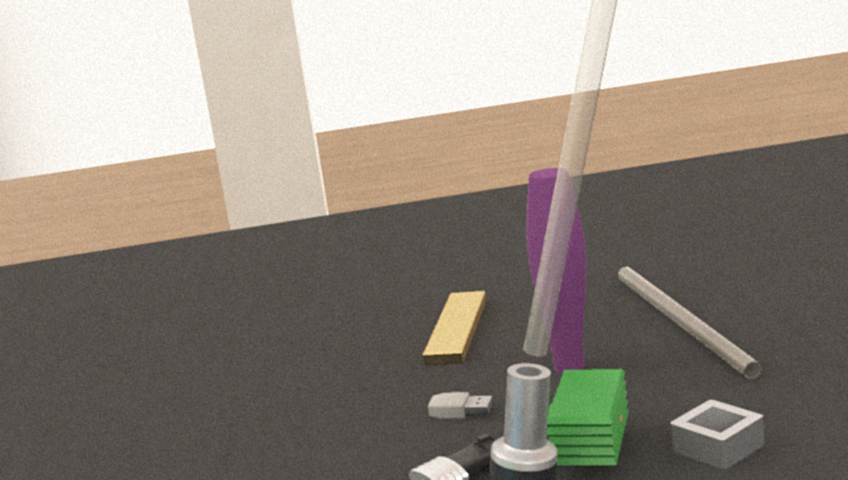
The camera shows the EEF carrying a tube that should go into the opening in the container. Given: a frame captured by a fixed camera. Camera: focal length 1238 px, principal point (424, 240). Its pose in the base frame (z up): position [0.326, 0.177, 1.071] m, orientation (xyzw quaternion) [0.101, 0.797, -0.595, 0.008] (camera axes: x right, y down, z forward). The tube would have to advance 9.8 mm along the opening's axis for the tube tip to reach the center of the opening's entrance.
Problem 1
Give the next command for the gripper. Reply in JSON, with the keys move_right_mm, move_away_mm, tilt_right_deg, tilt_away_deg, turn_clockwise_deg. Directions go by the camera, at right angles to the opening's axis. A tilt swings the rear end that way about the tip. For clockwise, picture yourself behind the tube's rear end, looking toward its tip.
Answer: {"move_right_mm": -2.0, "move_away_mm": 2.0, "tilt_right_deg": -7, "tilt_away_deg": 5, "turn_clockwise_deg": 0}

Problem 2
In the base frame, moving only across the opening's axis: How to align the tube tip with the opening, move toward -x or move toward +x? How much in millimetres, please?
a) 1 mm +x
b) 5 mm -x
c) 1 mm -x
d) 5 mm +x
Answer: a

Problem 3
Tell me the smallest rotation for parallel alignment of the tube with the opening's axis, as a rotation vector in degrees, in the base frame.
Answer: [6, 6, 1]

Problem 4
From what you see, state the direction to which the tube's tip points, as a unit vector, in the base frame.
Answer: [0.26, -0.11, -0.96]

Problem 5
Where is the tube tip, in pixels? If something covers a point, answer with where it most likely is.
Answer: (535, 350)

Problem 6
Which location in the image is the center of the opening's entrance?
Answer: (529, 371)

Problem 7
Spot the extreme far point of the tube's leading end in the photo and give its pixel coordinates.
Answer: (535, 346)

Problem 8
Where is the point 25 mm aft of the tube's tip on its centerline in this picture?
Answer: (546, 294)

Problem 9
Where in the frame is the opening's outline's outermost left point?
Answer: (515, 370)

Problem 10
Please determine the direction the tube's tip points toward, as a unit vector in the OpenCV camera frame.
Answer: [-0.14, 0.92, 0.36]

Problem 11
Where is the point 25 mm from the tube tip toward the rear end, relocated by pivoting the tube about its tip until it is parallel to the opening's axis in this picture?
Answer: (538, 292)

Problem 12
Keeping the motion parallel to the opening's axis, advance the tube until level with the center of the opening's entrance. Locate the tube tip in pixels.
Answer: (533, 373)

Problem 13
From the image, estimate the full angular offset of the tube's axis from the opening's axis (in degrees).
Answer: 8
